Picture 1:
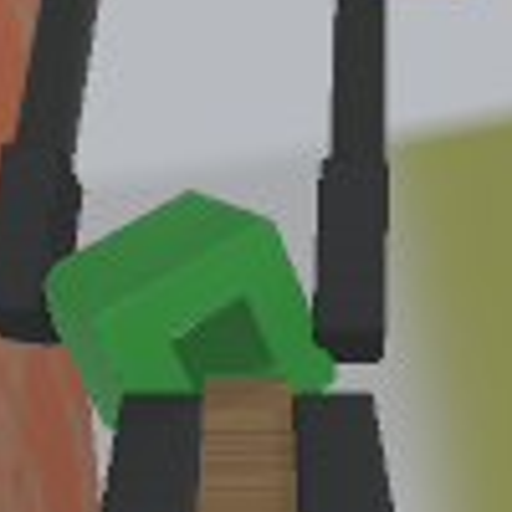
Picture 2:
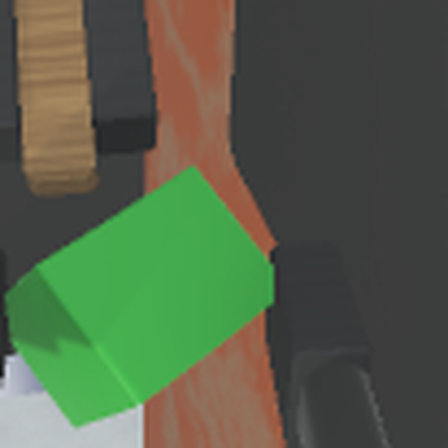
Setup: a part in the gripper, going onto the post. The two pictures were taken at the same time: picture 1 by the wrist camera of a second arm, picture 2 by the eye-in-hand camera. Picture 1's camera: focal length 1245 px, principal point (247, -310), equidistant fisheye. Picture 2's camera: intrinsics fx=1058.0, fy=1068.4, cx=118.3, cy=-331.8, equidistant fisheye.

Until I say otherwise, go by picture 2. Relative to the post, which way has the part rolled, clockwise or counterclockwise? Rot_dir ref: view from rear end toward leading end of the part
Clockwise
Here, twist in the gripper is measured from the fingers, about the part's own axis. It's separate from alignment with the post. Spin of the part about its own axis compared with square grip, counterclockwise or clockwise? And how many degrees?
Clockwise, 25°
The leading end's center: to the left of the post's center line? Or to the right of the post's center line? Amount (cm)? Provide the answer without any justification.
Right, 0.24 cm
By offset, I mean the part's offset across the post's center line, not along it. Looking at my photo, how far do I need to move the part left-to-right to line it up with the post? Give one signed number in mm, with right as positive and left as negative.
-2.4 mm
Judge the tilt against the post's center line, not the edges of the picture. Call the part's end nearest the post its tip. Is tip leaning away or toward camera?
toward
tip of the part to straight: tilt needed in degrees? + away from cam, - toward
+10°
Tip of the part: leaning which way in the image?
Left
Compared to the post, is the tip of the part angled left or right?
Left.
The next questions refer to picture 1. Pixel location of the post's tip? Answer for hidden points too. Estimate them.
(247, 401)
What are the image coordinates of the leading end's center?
(224, 353)
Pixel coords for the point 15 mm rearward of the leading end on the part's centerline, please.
(162, 317)
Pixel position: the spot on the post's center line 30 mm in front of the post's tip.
(247, 274)
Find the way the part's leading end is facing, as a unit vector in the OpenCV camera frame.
[0.50, -0.17, -0.85]
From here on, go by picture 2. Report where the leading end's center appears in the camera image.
(87, 240)
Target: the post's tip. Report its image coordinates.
(62, 187)
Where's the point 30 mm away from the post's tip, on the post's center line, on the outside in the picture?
(83, 432)
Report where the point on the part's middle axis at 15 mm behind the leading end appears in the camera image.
(163, 343)
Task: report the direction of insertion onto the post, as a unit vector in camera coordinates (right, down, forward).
[-0.09, -0.71, 0.70]
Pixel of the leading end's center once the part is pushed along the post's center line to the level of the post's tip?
(82, 181)
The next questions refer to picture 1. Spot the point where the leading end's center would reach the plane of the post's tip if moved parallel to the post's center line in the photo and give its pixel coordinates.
(223, 388)
